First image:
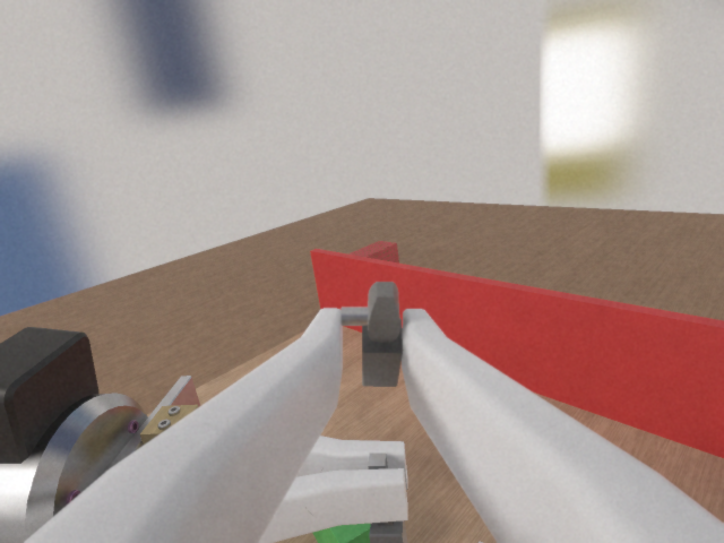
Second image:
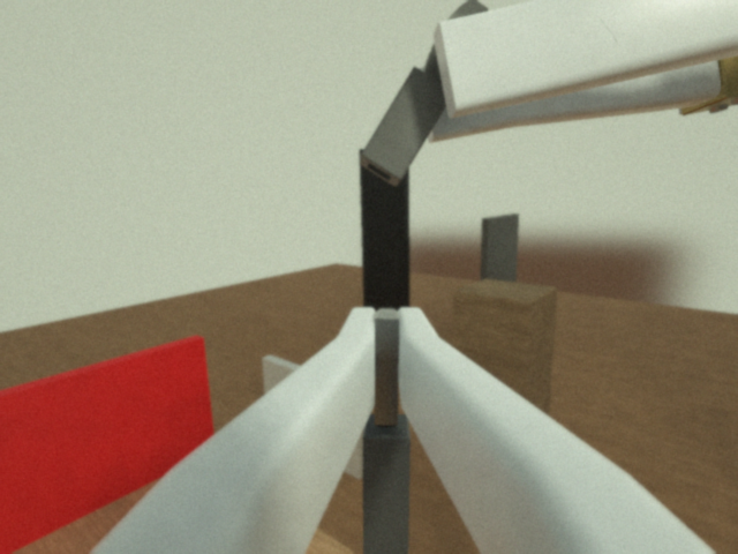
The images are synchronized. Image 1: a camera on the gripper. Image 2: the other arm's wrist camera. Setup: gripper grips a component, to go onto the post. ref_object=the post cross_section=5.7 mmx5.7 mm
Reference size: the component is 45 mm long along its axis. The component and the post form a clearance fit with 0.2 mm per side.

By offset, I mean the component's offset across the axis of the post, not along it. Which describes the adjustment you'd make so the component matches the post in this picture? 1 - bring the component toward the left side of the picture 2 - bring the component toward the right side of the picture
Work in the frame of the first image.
1
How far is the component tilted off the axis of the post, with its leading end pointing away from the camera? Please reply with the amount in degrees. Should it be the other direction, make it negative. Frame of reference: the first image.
32.6
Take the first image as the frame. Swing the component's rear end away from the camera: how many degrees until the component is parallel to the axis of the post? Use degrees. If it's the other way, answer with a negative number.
32.6
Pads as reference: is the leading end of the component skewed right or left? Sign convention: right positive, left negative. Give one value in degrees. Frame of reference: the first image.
0.0
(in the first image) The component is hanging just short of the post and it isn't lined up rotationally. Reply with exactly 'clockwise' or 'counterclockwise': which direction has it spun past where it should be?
counterclockwise
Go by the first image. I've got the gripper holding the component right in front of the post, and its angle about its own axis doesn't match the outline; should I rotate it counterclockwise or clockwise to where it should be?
Rotate it 3.6° clockwise.
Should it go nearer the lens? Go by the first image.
Yes
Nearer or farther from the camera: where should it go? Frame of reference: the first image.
nearer
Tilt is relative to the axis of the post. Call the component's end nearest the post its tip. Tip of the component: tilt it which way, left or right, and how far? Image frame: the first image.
4.2° to the right
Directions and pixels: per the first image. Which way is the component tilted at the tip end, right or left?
Left
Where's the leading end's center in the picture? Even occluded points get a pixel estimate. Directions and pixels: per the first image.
(379, 370)
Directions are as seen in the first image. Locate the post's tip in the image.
(376, 456)
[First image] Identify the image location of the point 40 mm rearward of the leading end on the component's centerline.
(384, 300)
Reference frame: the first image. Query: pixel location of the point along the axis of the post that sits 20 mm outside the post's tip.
(369, 408)
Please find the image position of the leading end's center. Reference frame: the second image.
(378, 171)
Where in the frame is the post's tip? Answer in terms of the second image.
(387, 310)
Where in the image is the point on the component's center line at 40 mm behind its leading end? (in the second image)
(467, 25)
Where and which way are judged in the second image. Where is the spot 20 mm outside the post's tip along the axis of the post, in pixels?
(387, 227)
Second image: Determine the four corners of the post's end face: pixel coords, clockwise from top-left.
(380, 308), (393, 308), (393, 311), (380, 311)
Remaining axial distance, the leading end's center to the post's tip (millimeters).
32.7 mm
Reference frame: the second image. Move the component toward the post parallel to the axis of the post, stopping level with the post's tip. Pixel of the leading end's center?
(378, 305)
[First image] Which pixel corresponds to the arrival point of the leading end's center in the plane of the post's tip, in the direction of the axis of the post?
(390, 451)
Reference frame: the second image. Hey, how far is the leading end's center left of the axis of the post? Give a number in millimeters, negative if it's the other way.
2.1
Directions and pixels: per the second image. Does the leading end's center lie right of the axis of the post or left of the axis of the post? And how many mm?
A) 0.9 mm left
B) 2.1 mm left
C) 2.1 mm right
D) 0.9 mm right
B
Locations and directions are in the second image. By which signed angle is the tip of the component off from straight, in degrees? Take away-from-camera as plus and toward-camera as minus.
-10.8°
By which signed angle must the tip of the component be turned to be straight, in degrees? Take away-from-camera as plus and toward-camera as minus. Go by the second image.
+10.8°
